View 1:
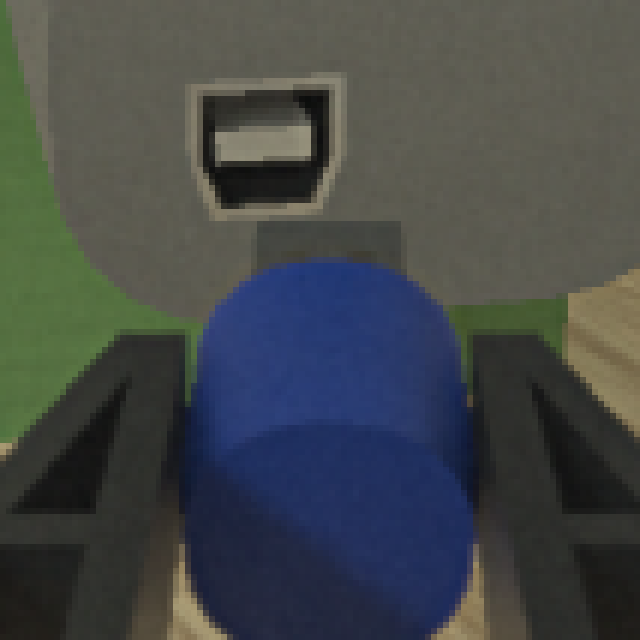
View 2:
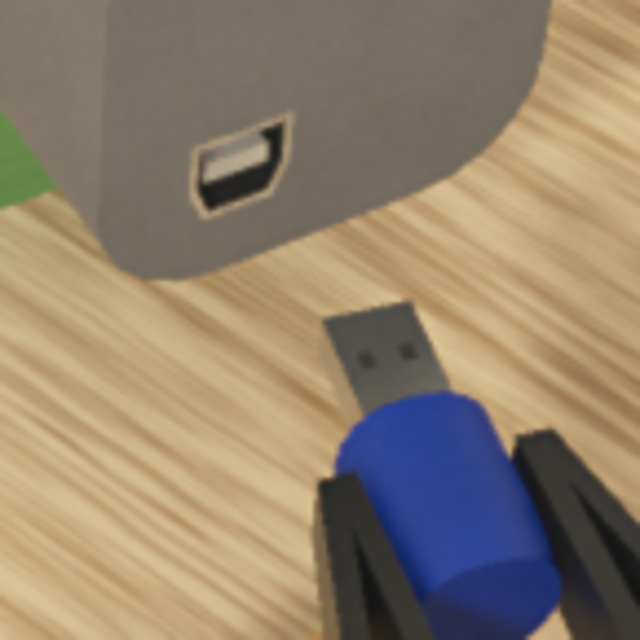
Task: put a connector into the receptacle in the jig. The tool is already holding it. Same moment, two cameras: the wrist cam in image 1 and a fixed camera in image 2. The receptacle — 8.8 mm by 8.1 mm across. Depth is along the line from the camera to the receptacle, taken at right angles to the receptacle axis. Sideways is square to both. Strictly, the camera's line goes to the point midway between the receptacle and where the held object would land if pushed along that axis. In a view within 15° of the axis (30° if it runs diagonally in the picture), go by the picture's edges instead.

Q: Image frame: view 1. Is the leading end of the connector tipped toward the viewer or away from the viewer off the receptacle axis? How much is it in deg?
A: 6° away

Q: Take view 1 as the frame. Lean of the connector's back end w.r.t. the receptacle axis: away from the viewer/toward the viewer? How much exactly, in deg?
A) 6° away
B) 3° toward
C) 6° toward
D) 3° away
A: C

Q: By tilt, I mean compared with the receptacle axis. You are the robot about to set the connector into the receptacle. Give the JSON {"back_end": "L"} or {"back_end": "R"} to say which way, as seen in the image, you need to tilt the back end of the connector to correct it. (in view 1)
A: {"back_end": "R"}

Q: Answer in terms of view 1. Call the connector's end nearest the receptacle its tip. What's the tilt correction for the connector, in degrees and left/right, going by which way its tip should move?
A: 11° left
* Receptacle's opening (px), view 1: (266, 148)
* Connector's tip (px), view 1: (328, 280)
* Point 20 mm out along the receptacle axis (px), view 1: (332, 263)
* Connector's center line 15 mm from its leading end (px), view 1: (328, 398)
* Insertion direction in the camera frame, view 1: [-0.21, -0.22, 0.95]
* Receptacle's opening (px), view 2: (240, 168)
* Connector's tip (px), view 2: (362, 337)
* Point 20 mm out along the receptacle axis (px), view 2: (357, 318)
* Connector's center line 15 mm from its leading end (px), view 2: (422, 470)
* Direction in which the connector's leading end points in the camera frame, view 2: [-0.33, -0.55, 0.76]
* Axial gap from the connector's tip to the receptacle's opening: 21.8 mm
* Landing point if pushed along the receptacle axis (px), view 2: (233, 172)
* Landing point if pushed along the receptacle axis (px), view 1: (257, 151)
